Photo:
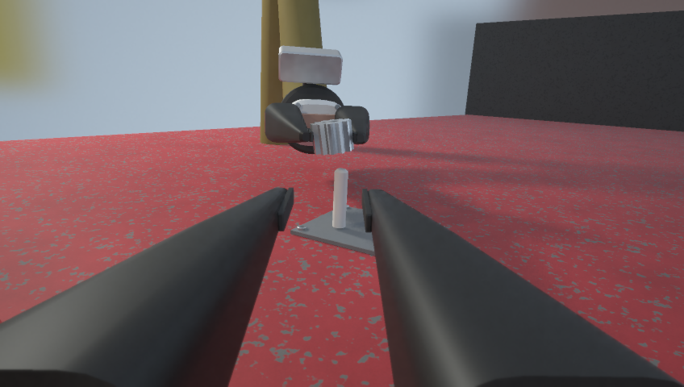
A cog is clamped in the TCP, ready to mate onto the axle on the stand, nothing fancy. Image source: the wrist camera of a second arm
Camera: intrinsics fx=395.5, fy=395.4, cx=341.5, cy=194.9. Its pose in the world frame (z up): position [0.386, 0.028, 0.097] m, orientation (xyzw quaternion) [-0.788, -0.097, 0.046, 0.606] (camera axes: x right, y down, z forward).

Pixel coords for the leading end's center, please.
[334, 151]
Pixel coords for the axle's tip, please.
[341, 169]
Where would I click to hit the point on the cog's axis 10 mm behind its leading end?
[332, 135]
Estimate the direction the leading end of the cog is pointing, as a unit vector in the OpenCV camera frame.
[0.11, 0.95, 0.28]
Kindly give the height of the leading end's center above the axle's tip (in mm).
14
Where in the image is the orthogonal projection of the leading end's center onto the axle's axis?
[342, 148]
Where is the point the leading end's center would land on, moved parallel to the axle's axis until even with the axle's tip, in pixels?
[333, 172]
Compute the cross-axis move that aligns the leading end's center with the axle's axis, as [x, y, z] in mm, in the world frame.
[2.6, 12.9, 0.0]
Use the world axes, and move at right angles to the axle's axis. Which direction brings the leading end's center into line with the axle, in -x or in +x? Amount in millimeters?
3 mm +x
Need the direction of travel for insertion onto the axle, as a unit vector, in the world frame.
[0.00, 0.00, -1.00]
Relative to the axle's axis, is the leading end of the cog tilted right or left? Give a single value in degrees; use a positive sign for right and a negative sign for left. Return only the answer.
9
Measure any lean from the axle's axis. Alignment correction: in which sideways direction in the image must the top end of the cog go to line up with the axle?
Right
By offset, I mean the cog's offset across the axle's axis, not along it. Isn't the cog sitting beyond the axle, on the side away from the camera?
No
